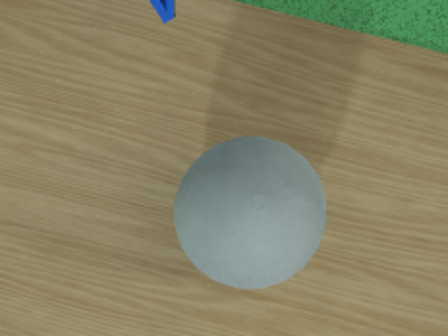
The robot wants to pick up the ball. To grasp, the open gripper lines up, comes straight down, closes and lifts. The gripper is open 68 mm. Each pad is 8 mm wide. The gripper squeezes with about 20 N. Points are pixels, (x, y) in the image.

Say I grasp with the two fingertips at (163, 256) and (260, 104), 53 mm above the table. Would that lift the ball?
No.
